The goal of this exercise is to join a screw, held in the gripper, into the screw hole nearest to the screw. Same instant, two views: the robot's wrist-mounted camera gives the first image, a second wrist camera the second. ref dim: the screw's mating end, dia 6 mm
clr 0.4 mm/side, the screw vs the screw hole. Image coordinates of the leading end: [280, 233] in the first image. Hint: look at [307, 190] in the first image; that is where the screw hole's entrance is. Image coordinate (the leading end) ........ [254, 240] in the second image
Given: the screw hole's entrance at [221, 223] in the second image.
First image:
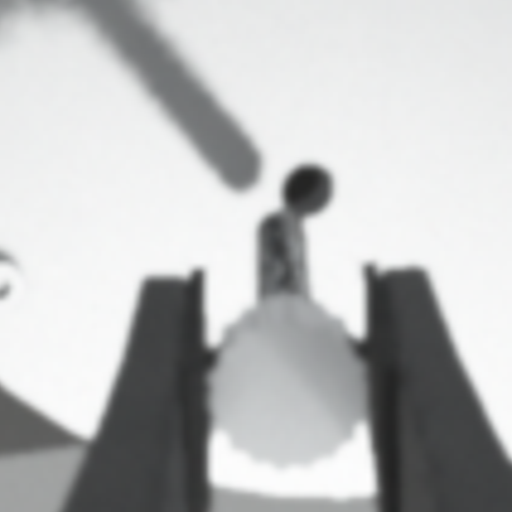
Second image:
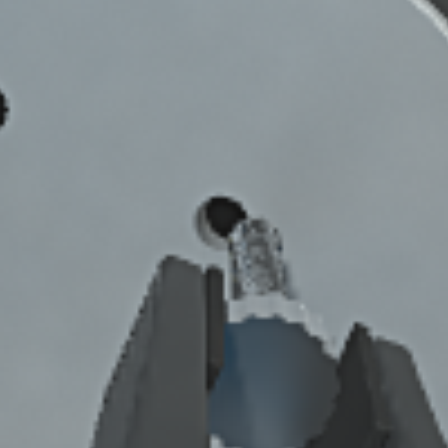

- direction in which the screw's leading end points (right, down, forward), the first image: [0.01, -0.20, 0.98]
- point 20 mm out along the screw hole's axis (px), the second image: [182, 261]
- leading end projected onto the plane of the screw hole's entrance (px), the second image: [266, 227]
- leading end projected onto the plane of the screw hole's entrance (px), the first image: [263, 212]
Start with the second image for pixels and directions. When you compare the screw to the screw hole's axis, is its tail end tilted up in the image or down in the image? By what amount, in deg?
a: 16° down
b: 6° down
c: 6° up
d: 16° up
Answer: b
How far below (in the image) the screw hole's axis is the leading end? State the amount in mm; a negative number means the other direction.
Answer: 0
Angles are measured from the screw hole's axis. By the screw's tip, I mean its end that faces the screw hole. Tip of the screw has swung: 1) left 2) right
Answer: 1
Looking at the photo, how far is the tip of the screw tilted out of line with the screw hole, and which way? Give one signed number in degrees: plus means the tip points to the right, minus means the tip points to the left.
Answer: -13°
